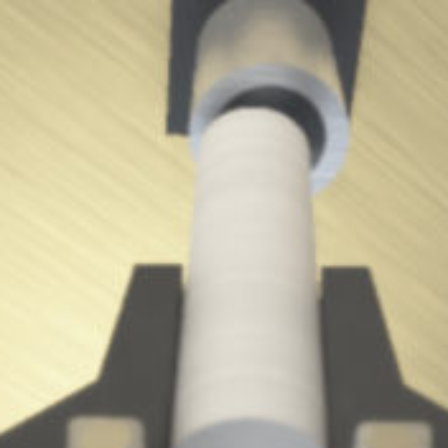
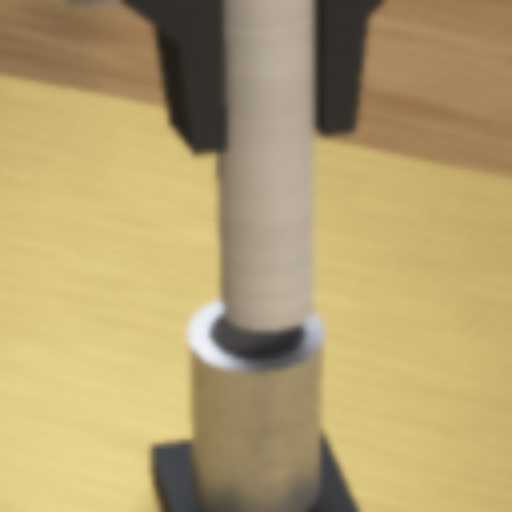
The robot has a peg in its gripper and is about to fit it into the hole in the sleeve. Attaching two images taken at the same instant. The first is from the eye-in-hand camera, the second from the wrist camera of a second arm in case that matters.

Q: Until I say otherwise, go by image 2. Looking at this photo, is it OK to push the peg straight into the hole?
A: Not yet. Tilt the peg's tail end 8 degrees toward the viewer, pivoting on its tip. Shift the peg 2 mm to the left and 2 mm toward the viewer. Then push it straight in.
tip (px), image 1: [253, 155]
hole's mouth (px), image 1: [269, 138]
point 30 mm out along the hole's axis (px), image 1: [275, 246]
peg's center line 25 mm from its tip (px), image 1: [251, 269]
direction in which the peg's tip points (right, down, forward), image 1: [0.01, -0.62, 0.78]
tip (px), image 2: [267, 309]
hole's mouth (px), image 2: [256, 332]
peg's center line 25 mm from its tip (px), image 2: [265, 168]
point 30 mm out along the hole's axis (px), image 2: [257, 174]
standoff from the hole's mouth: 3 mm
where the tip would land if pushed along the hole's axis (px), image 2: [267, 326]
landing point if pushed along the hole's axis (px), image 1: [253, 145]
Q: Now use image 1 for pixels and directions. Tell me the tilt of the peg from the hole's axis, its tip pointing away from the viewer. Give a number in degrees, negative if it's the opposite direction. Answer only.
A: -8
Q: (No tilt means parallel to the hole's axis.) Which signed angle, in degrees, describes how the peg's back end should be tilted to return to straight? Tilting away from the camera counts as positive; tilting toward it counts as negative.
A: -8°
